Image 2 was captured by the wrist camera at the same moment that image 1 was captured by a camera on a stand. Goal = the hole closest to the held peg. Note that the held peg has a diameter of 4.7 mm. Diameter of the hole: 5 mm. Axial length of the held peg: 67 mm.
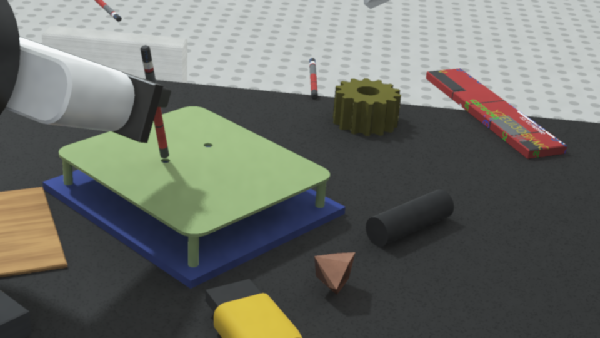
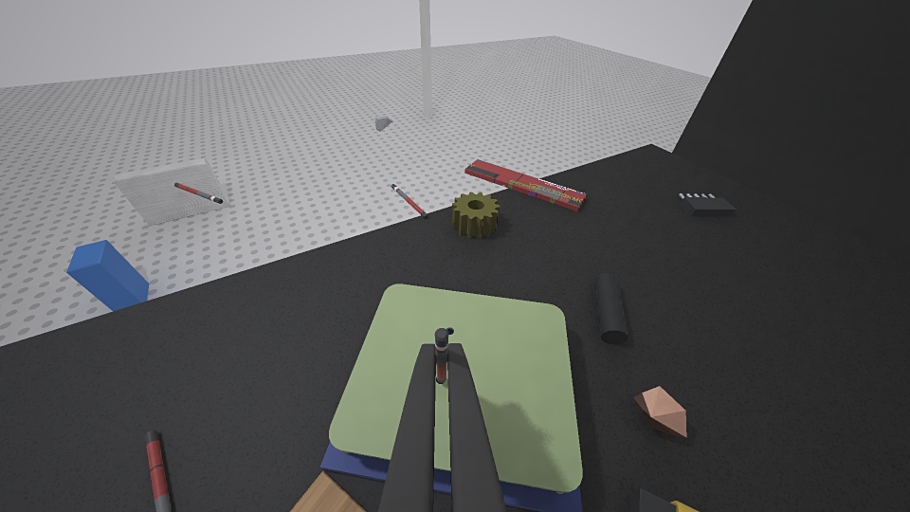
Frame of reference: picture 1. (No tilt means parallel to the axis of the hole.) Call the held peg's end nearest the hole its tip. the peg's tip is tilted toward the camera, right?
no
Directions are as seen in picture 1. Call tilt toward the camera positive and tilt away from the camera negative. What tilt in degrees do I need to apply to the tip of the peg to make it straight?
+10°
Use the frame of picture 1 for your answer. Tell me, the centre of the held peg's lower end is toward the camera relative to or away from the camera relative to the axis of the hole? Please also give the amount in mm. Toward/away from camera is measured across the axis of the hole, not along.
Toward, 1 mm
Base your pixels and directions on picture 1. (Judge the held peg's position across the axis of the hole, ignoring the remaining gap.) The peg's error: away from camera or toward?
Toward the camera.
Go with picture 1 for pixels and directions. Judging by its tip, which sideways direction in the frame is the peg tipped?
Right
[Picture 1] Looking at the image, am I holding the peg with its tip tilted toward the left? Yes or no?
No
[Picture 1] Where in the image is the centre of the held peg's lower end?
(165,156)
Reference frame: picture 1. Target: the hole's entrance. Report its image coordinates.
(165,160)
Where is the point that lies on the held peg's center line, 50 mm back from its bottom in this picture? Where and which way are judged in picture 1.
(150,76)
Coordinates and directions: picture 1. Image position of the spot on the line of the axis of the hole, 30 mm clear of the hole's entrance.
(165,108)
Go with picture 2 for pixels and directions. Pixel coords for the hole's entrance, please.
(440,379)
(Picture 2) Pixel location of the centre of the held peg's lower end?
(441,378)
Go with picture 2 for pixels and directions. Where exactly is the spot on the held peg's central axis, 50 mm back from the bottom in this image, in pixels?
(441,348)
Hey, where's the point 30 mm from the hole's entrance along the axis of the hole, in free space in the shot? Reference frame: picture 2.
(440,349)
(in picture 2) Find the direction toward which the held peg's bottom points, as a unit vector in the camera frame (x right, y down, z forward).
[-0.04, 0.55, 0.84]
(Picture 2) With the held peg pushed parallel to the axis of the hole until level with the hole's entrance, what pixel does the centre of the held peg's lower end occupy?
(441,381)
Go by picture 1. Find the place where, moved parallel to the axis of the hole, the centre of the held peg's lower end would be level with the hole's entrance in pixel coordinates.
(165,161)
